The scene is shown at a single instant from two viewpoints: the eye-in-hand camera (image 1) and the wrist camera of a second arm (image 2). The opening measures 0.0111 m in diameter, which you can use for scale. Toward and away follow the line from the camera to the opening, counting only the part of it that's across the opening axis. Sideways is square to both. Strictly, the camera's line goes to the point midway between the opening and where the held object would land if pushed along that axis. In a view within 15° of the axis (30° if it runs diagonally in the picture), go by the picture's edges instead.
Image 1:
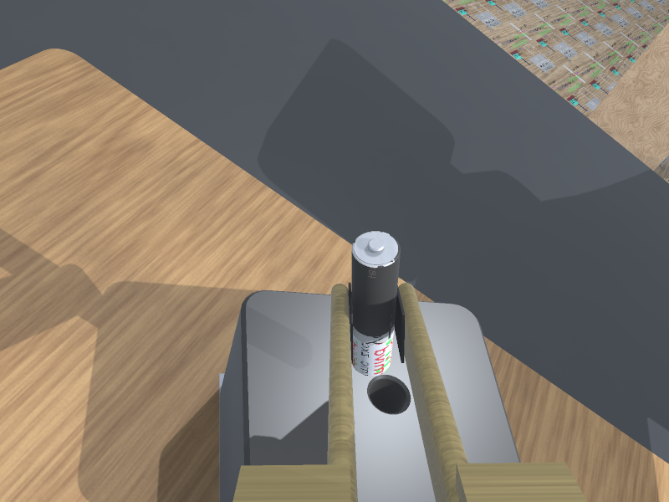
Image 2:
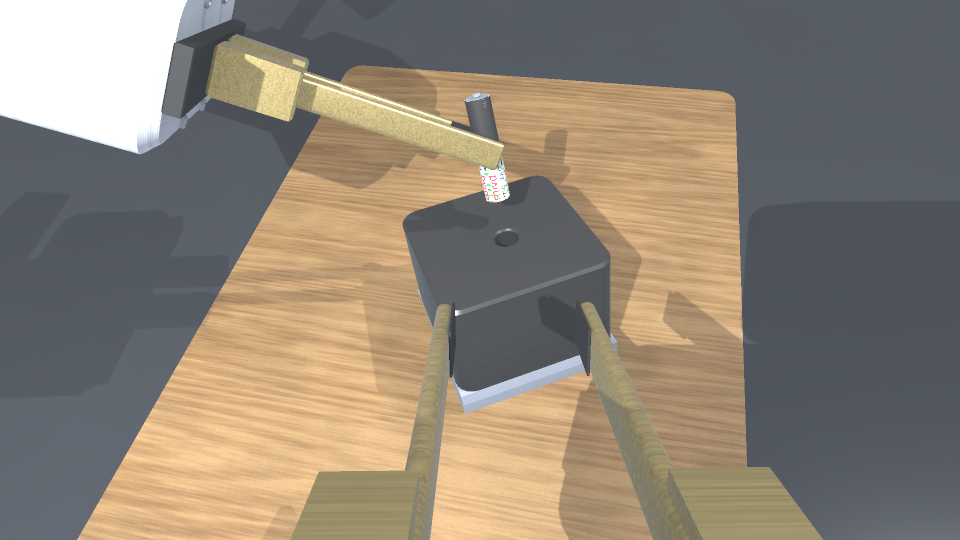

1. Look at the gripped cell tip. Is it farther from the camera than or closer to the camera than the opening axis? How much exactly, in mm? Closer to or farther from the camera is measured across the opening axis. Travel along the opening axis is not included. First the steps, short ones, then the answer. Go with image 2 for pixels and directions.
Image 2: tip at x=498, y=198, opening at x=506, y=237
Image 1: tip at x=371, y=359, opening at x=389, y=394
Let g be the gap along the axis, d the offset away from image 2's camera, and s the offset to the right in image 2
s ≈ -1.4 mm
In image 2 it looks 17.3 mm out along the axis: 0.79 g + 0.62 d = 17.3
In image 1 it looks -8.4 mm across the axis (right is positive): -0.95 d - 0.31 s = -8.4
Solving: g = 14.6 mm, d = 9.3 mm
Answer: Farther, 9.3 mm

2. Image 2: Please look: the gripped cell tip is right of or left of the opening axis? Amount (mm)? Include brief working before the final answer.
Tip at x=498, y=198, opening at x=506, y=237
Gap along the axis ≈ 14.7 mm
Pushed straight in, it lands at x=501, y=225
Its miss has a component of 3.1 px left
Scale that way ≈ 2.27 px/mm
Offset = 3.1 / 2.27 = 1.4 mm
Answer: Left, 1.4 mm

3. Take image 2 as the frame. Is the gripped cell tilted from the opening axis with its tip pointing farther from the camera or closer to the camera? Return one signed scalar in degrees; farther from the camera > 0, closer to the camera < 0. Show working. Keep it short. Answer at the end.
If it were straight, the gripped cell would be seen about 55° from end-on
It's seen about 70° from end-on
Its back end leans 70 - 55 = 15° farther from the camera, so its tip points closer to the camera
Answer: -15

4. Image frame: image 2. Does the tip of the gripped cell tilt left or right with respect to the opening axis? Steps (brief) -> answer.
Tip at x=498, y=198
30 mm back along its center line: x=484, y=130
If it were straight, that would be at x=490, y=136
The difference has a component of 5.3 px left
At about 2.46 px/mm, that's 5.3 / 2.46 = 2.2 mm
Its back end leans asin(2.2 / 30) = 4° that way, so its tip points right
Answer: Right
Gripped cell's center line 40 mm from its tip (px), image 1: x=375, y=259
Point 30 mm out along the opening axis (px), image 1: x=424, y=331
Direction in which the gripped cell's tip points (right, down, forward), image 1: [0.01, 0.66, 0.75]
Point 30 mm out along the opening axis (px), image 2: x=499, y=179
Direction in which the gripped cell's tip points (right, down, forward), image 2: [0.21, 0.87, 0.44]
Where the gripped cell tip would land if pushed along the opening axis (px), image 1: x=356, y=389

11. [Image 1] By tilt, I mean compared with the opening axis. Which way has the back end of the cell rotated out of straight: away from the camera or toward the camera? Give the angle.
Toward the camera, 8°

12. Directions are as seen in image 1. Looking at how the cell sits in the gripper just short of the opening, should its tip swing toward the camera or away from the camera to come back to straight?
Its tip should swing 8° toward the camera.

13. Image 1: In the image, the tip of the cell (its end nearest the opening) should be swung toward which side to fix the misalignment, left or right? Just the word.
left
